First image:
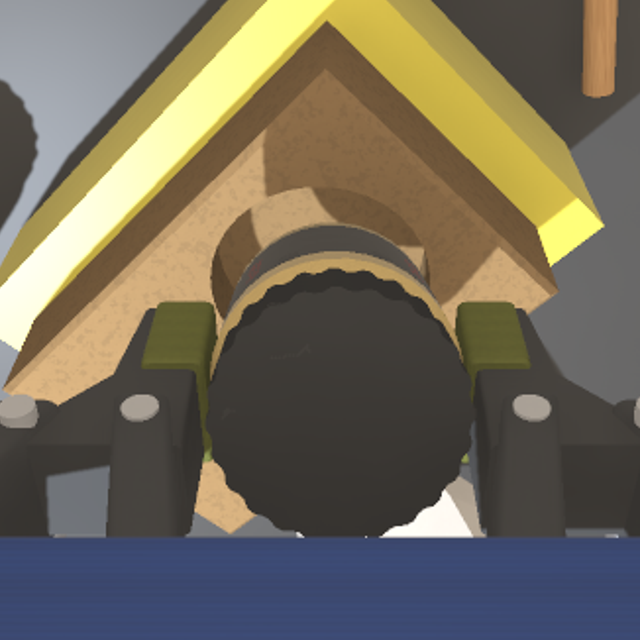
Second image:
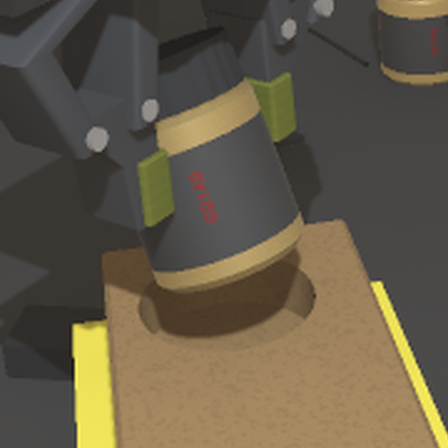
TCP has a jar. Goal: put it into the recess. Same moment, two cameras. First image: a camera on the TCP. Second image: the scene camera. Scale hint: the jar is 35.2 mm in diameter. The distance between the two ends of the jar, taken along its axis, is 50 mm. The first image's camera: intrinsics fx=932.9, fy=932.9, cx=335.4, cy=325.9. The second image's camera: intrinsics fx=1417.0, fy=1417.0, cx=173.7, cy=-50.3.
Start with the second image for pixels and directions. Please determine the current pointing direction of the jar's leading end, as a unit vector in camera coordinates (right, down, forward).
[0.35, 0.93, 0.04]

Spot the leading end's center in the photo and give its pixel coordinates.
(233, 261)

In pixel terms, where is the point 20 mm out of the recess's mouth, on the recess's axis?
(218, 220)

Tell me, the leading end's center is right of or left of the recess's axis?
Right

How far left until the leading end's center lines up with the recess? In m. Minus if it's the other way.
0.0024

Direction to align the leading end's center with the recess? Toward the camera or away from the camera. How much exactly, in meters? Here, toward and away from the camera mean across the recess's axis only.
Toward, 0.0006 m

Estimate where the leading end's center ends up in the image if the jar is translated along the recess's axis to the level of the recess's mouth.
(237, 297)

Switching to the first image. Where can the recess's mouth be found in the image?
(320, 285)

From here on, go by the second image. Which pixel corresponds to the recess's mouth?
(226, 299)

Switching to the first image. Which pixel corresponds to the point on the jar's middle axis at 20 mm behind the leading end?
(334, 352)

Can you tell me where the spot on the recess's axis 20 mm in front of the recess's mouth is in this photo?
(318, 351)

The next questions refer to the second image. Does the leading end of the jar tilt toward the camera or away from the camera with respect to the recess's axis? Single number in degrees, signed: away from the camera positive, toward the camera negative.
-16

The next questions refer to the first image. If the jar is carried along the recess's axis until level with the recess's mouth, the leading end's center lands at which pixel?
(331, 291)

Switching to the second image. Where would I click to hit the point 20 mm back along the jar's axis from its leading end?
(201, 178)

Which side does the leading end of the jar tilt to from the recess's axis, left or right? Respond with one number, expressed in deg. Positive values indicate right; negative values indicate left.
15

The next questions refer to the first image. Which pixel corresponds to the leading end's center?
(331, 320)
